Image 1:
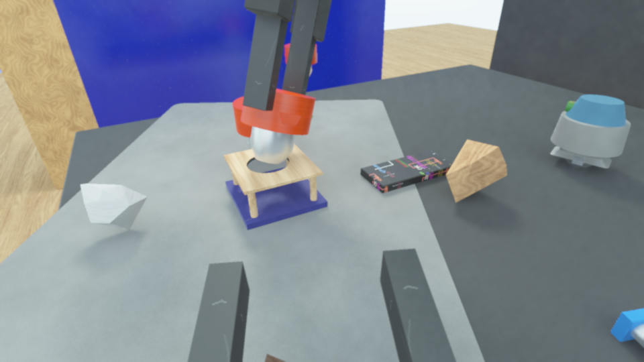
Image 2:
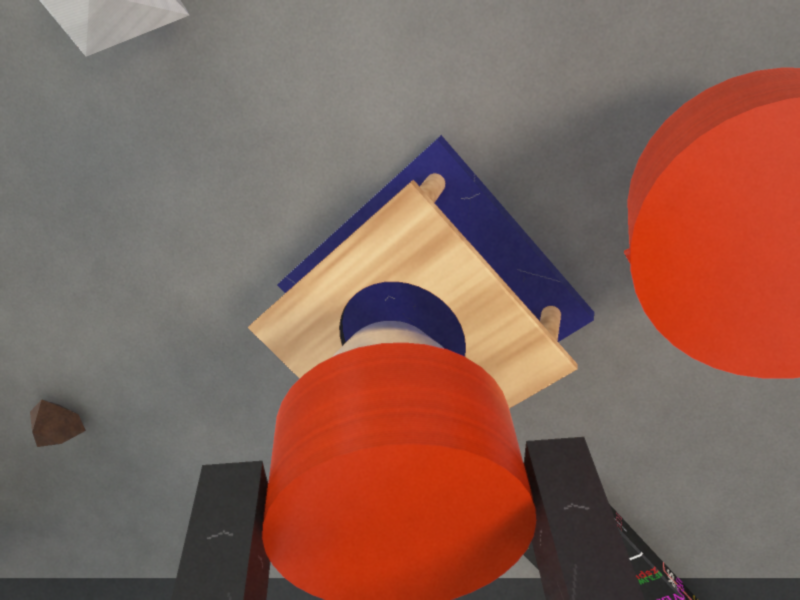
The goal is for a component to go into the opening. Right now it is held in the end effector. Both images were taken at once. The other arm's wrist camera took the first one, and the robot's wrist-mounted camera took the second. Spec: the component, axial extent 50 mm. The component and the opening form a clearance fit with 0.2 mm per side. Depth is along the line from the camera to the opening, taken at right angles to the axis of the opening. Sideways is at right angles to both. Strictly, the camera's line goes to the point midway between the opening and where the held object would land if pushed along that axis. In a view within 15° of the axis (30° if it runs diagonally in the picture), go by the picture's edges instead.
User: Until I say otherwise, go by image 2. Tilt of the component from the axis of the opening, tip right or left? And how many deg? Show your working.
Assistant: Tip at [388, 355]
30 mm back along its center line: [395, 452]
If it were straight, that would be at [346, 434]
The difference has a component of 52.2 px right
At about 4.97 px/mm, that's 52.2 / 4.97 = 10.5 mm
Its back end leans asin(10.5 / 30) = 20° that way, so its tip points left
Final answer: 20° left
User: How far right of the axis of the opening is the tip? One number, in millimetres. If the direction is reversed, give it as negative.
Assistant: -0.9
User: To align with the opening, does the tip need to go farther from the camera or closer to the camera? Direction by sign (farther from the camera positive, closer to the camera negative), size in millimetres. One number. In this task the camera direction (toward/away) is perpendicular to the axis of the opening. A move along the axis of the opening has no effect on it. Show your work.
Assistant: Image 2: tip at [388, 355], opening at [401, 340]
Image 1: tip at [269, 159], opening at [268, 162]
Let g be the gap along the axis, d the offset away from image 2's camera, and s the offset to the right in image 2
s ≈ -0.9 mm
In image 2 it looks 4.5 mm out along the axis: 0.57 g + 0.82 d = 4.5
In image 1 it looks 2.1 mm out along the axis: 0.89 g - 0.37 d + 0.27 s = 2.1
Solving: g = 3.8 mm, d = 2.8 mm
Final answer: -2.8
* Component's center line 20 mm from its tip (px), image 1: [274, 132]
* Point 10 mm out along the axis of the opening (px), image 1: [266, 150]
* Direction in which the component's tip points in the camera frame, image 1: [-0.21, 0.94, 0.25]
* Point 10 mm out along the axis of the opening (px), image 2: [389, 363]
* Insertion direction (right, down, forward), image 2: [0.26, -0.48, 0.84]
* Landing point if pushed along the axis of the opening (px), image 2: [393, 347]
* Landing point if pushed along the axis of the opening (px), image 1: [269, 164]
